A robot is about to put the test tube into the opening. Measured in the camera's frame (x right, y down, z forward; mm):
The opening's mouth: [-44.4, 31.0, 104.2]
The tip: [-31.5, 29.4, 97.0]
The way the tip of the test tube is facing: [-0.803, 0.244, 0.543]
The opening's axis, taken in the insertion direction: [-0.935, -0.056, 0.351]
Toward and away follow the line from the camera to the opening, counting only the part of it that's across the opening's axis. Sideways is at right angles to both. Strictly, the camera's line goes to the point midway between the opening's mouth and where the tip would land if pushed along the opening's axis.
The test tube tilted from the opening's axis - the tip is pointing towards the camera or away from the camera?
Away

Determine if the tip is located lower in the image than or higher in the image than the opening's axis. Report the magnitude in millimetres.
Higher, 1.4 mm

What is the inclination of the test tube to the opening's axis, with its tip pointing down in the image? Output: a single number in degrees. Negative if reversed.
11

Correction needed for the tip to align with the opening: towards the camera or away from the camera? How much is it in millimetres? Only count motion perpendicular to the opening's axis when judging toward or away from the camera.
Away, 3.0 mm
